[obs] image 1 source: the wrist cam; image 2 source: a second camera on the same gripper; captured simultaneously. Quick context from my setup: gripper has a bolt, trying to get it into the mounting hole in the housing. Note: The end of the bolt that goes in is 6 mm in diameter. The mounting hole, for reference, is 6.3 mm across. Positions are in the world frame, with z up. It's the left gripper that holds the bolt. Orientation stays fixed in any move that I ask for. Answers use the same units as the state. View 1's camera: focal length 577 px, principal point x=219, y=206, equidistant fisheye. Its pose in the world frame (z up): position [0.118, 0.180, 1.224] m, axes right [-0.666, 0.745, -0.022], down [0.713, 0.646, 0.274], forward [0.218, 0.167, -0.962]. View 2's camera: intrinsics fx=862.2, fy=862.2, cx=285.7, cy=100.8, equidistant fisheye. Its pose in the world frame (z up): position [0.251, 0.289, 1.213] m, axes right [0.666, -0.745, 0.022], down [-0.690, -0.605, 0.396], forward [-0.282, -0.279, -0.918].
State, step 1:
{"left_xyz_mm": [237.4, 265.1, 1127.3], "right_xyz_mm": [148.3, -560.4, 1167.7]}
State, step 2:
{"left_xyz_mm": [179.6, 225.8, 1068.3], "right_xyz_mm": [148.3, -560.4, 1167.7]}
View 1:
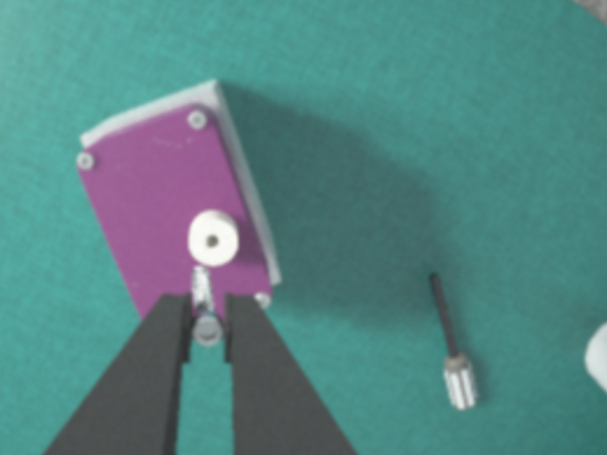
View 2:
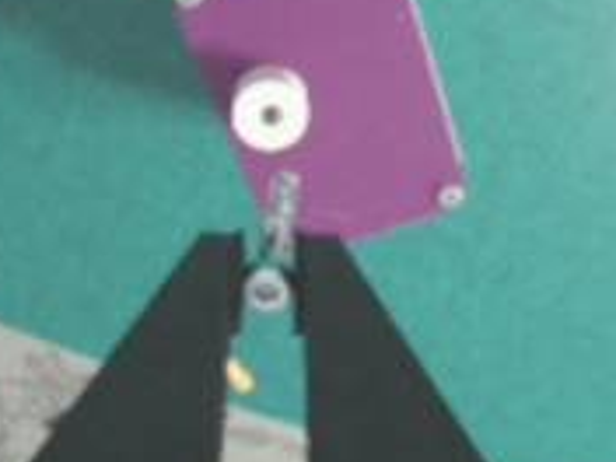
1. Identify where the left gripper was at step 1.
[237.4, 265.1, 1127.3]
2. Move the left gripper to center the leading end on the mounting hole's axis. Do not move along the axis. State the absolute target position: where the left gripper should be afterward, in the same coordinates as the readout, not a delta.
[178.0, 228.6, 1068.3]
